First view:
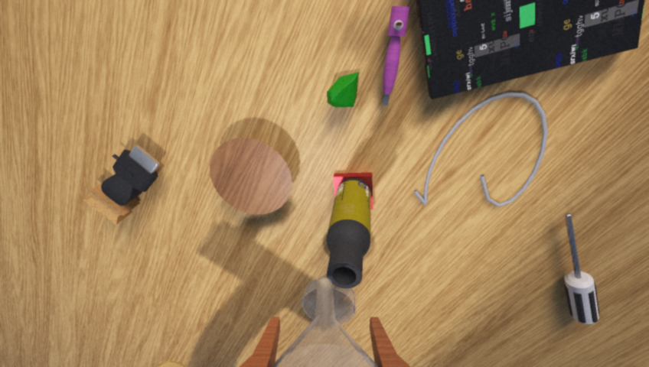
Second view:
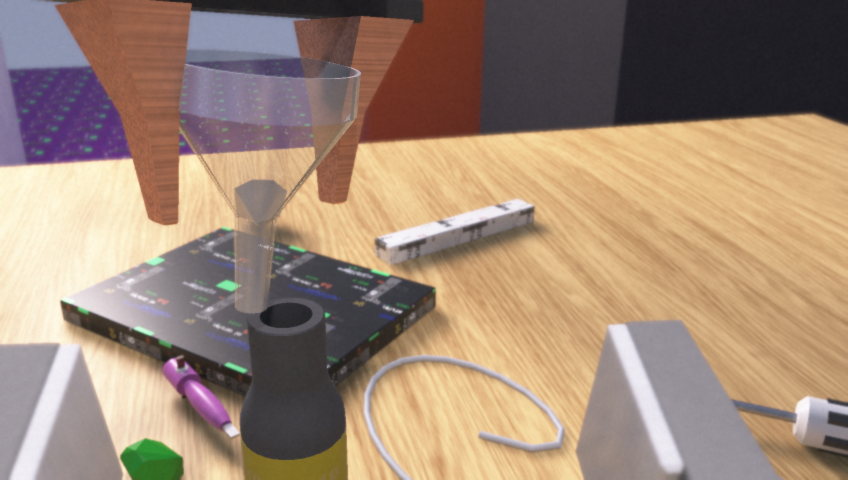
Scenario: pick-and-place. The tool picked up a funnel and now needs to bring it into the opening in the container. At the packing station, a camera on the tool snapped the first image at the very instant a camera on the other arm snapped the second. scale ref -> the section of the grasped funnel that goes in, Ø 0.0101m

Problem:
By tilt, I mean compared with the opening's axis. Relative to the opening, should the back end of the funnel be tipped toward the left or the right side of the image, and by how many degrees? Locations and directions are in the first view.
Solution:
Toward the left side, 8.0 degrees
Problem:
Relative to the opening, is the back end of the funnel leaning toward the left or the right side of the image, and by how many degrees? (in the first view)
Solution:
Toward the right side, 8.0 degrees
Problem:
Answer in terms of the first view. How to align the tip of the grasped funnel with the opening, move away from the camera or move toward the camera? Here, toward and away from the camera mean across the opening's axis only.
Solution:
toward
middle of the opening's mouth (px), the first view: x=344, y=276
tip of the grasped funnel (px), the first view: x=324, y=282
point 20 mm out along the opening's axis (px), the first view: x=341, y=304
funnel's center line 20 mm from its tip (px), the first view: x=324, y=313
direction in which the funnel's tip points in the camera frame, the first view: [0.00, -0.47, 0.89]
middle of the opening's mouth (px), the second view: x=286, y=315
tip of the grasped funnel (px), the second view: x=251, y=306
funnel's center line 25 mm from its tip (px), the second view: x=255, y=213
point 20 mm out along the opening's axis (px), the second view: x=281, y=246
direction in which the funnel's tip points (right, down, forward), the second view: [-0.11, 0.94, 0.31]
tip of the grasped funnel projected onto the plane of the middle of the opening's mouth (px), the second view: x=252, y=328
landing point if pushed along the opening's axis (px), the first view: x=326, y=274
